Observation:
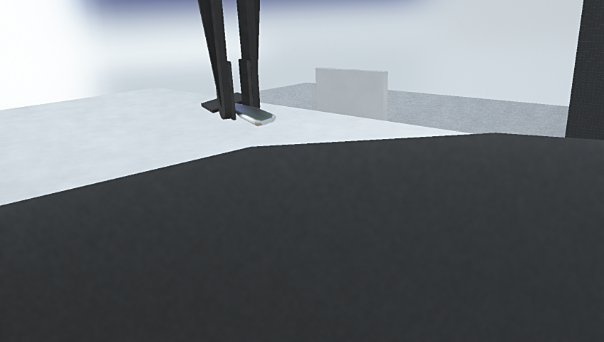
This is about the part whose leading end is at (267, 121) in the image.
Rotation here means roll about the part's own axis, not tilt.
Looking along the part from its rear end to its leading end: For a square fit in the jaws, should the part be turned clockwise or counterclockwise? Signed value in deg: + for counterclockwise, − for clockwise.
+11.1

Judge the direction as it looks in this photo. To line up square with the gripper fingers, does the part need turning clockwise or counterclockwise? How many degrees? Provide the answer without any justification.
11.1° clockwise

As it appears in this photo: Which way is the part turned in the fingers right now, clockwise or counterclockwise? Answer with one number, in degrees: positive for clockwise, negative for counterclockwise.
-11.1
